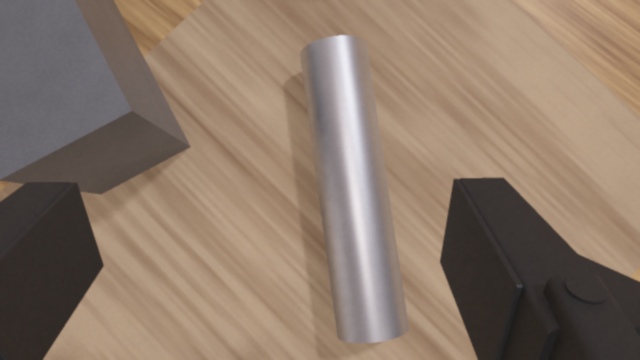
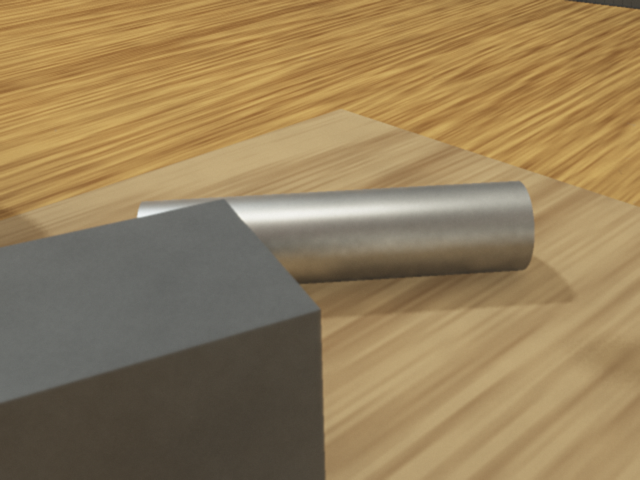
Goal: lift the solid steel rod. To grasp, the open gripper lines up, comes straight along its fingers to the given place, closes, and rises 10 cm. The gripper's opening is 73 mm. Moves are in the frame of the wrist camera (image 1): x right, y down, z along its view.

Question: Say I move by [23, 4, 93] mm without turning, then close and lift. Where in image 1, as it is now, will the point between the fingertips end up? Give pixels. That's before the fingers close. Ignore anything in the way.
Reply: [350, 211]

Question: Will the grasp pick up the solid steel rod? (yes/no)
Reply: no
